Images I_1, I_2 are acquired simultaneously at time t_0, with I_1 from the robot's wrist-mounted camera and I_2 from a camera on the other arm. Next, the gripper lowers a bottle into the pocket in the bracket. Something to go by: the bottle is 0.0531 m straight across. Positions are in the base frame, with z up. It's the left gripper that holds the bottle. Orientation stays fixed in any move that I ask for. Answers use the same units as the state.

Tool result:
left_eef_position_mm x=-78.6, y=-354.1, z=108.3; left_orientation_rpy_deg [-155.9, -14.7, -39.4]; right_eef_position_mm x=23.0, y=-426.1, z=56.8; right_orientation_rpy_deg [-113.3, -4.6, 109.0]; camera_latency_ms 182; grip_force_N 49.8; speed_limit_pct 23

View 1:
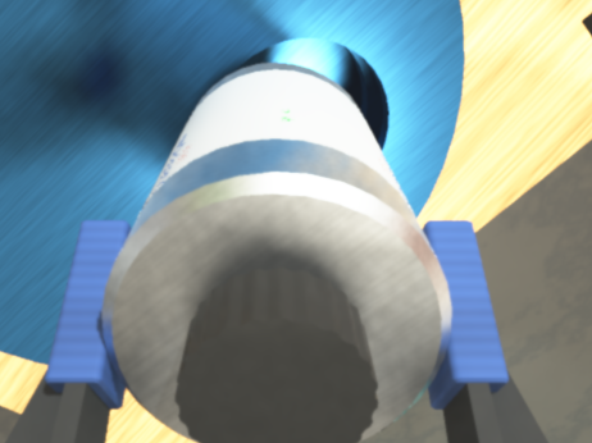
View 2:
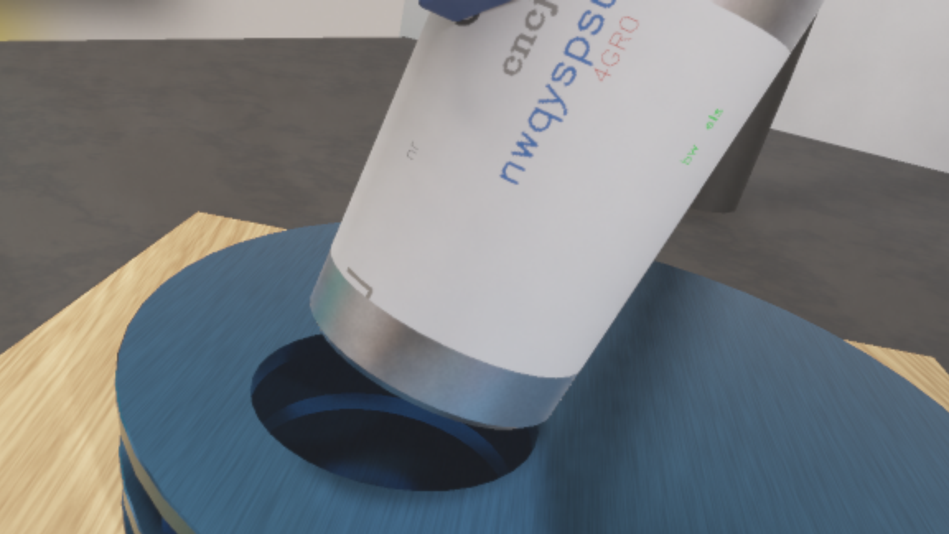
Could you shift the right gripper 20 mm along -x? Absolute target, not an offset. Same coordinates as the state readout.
x=3.0, y=-426.1, z=56.8
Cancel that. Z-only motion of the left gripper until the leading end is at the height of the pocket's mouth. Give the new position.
x=-78.6, y=-354.1, z=101.4
